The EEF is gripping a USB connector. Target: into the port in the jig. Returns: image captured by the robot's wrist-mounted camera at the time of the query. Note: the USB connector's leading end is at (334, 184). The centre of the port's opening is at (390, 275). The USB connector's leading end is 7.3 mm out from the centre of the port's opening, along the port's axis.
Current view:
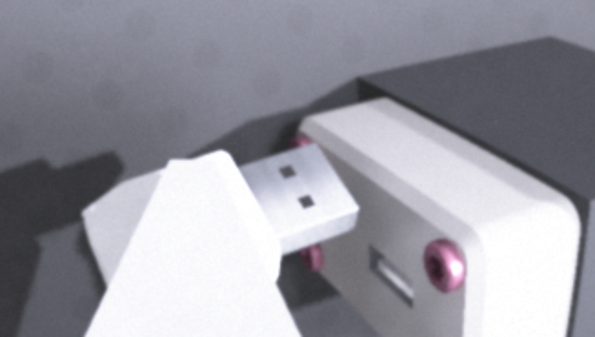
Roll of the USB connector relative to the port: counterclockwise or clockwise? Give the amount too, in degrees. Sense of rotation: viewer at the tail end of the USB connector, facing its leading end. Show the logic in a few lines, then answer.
Across its leading end, its midline runs from (313, 153) to (357, 218)
Matched to the port, that would run from (313, 168) to (357, 202)
So it's rolled about 26° clockwise
=> Clockwise, 26°
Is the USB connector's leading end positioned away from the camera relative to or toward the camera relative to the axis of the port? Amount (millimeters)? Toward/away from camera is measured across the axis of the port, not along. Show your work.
Leading end at (334, 184), port at (390, 275)
Gap along the axis ≈ 7.3 mm
Pushed straight in, it lands at (382, 171)
Its miss has a component of 23.8 px toward the camera
Scale that way ≈ 3.2 px/mm
Offset = 23.8 / 3.2 = 7.4 mm
=> Toward, 7.4 mm
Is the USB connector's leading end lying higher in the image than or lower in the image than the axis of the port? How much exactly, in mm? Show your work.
Leading end at (334, 184), port at (390, 275)
Gap along the axis ≈ 7.3 mm
Pushed straight in, it lands at (382, 171)
Its miss has a component of 101.7 px up in the image
Scale that way ≈ 7.32 px/mm
Offset = 101.7 / 7.32 = 13.9 mm
=> Higher, 13.9 mm
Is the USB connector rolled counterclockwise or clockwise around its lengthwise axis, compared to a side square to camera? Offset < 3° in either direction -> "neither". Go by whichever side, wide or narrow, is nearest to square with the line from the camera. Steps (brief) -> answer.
Across its leading end, its midline runs from (313, 153) to (357, 218)
Square to the camera, that would run from (319, 140) to (349, 228)
So it's rolled about 35° counterclockwise
=> Counterclockwise
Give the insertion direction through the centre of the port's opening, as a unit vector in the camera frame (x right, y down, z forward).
[0.94, -0.28, 0.20]
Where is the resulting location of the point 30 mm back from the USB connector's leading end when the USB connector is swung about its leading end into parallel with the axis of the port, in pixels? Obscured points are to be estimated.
(110, 249)
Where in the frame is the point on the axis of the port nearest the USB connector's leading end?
(345, 290)
